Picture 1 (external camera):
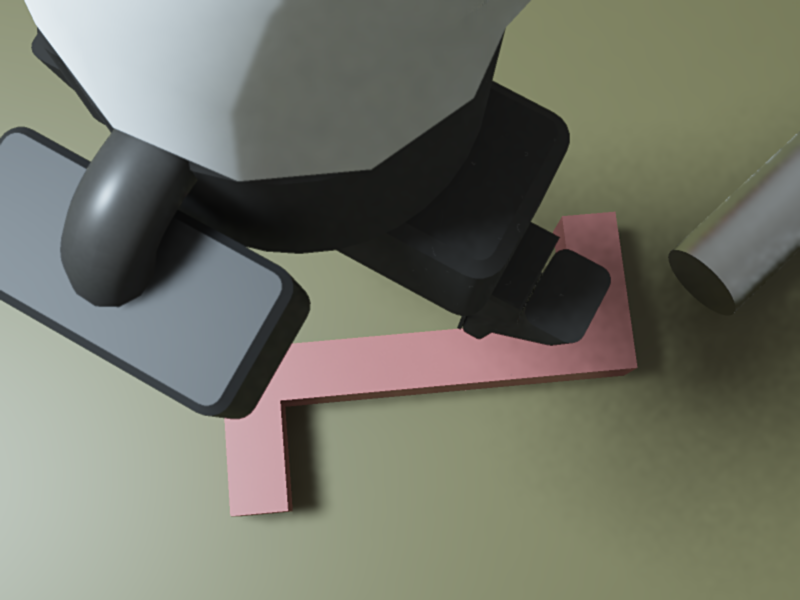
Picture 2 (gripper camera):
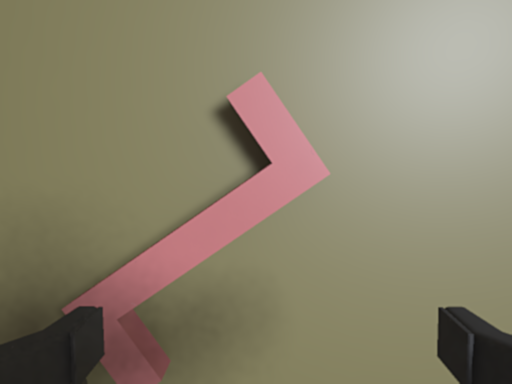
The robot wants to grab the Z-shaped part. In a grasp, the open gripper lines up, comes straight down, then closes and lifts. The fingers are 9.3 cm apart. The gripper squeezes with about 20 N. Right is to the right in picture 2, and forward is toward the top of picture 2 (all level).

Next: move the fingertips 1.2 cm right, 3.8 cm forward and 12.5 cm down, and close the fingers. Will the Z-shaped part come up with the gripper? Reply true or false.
true
